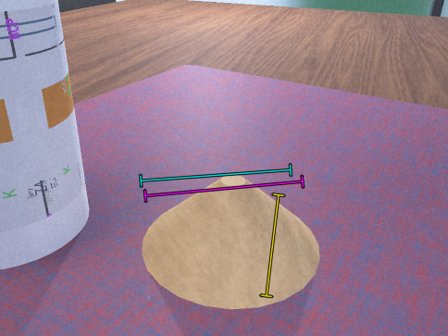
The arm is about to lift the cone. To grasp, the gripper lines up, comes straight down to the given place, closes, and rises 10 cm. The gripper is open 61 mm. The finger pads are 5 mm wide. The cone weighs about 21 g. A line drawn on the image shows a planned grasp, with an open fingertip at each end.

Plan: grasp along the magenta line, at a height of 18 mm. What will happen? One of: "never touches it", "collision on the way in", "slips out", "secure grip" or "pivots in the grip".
slips out
